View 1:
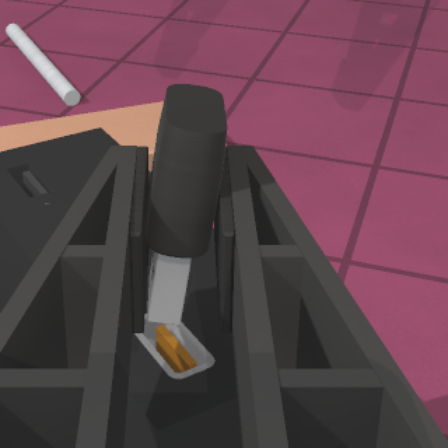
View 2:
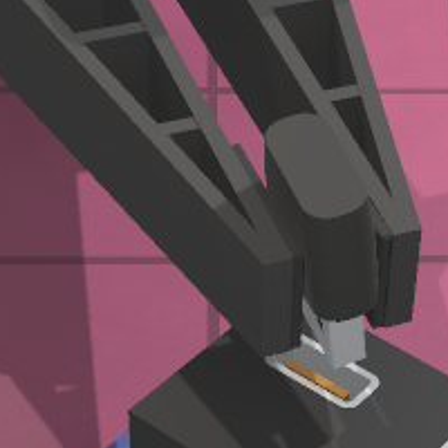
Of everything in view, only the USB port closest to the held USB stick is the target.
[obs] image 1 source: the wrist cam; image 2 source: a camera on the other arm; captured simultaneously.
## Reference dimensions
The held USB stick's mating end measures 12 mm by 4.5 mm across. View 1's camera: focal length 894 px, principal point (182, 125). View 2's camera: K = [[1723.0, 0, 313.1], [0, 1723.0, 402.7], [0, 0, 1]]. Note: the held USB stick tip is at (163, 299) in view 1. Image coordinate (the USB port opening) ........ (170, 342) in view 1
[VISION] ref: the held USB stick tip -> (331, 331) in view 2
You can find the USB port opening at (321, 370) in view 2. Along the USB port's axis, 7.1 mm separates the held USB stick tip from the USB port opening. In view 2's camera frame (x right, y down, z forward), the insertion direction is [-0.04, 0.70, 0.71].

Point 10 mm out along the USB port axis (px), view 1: (170, 284)
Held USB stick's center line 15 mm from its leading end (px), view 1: (179, 205)
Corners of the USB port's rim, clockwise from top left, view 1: (133, 323), (164, 312), (209, 361), (176, 374)
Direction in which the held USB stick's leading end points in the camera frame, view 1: [-0.15, 0.92, 0.37]
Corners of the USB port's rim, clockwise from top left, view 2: (270, 358), (295, 337), (373, 381), (348, 403)
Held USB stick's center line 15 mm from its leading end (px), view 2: (323, 250)
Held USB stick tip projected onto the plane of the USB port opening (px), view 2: (329, 371)
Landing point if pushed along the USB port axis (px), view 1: (164, 339)
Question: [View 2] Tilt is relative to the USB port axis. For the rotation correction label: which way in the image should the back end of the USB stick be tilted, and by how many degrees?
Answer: Right, 6°
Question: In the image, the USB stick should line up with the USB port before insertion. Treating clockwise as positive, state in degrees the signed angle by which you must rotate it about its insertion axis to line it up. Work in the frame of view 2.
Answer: -30°
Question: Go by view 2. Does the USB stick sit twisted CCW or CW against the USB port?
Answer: It sits twisted 30° CW.
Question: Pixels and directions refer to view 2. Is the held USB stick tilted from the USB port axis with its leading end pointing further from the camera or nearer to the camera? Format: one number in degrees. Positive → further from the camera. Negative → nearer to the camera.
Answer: 7
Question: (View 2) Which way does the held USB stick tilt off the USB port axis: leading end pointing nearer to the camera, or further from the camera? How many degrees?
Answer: 7° further
